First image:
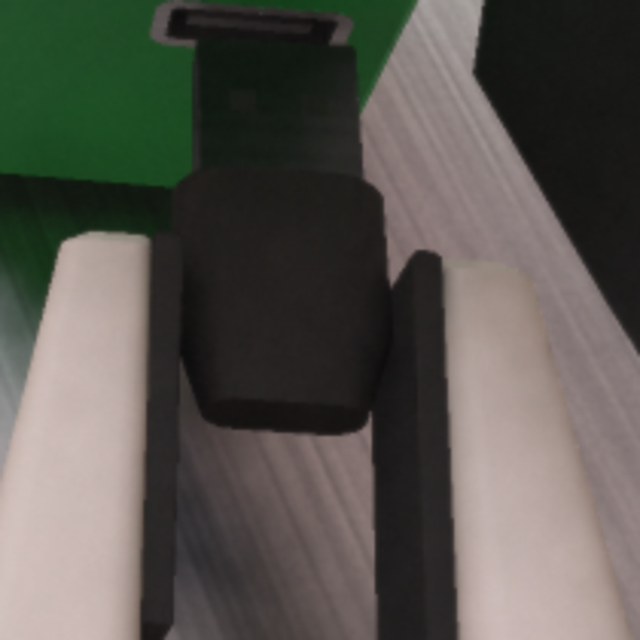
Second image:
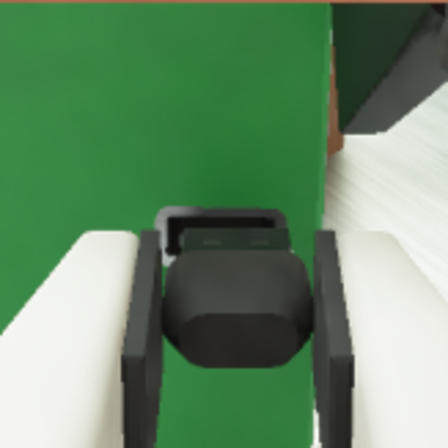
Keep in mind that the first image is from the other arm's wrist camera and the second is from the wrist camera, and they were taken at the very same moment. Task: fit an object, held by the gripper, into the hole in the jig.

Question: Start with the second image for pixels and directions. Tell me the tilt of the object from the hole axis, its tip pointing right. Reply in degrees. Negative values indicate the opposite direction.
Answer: -0.4
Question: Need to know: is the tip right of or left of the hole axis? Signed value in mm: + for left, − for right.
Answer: -2
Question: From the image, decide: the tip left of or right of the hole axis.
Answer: Right
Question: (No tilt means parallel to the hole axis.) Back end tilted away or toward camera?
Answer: toward
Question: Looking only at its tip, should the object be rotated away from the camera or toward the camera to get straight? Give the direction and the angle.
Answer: Toward the camera, 7.1°
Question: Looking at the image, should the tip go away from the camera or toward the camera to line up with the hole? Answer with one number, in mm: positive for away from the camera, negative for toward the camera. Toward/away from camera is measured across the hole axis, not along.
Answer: 0
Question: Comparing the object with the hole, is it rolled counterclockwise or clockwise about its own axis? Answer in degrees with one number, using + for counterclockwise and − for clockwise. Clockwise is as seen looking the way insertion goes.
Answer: 1.4
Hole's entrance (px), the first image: [250, 28]
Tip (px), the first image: [272, 54]
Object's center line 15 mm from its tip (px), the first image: [278, 228]
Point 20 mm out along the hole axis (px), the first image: [248, 275]
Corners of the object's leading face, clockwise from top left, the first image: [197, 33], [356, 43], [346, 75], [191, 65]
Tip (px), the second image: [236, 246]
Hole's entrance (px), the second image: [221, 237]
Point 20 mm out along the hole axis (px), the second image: [218, 318]
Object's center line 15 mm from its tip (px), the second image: [237, 290]
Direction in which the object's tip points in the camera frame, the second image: [-0.01, -0.15, 0.99]
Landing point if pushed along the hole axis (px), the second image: [236, 239]
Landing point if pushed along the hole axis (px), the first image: [272, 32]
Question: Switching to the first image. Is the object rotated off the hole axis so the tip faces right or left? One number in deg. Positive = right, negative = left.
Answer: -1.5
